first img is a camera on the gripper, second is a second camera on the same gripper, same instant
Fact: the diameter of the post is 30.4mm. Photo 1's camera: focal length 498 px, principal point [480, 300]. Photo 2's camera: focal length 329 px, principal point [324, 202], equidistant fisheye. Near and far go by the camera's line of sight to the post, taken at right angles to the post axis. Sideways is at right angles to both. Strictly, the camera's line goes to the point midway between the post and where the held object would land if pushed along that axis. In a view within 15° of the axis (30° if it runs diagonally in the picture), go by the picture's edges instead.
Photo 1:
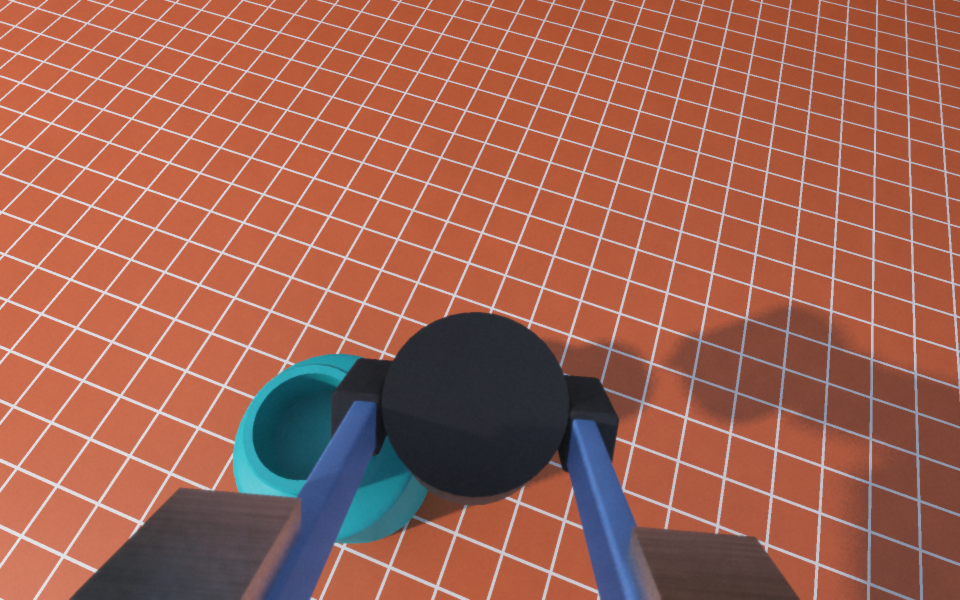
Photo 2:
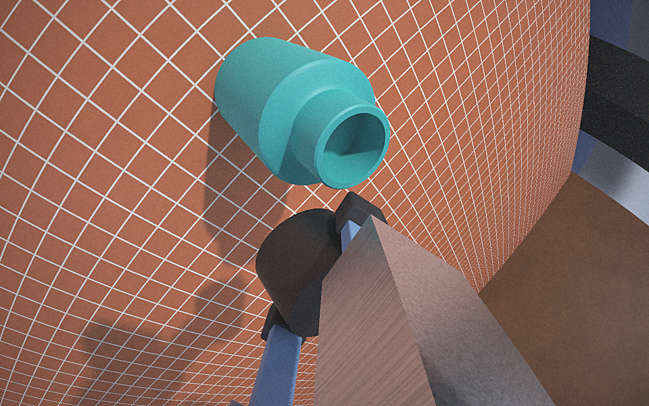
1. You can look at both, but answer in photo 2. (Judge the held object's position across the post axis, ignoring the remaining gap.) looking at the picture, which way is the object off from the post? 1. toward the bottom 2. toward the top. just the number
1

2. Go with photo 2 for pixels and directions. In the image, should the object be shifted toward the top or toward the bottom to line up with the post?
Toward the top
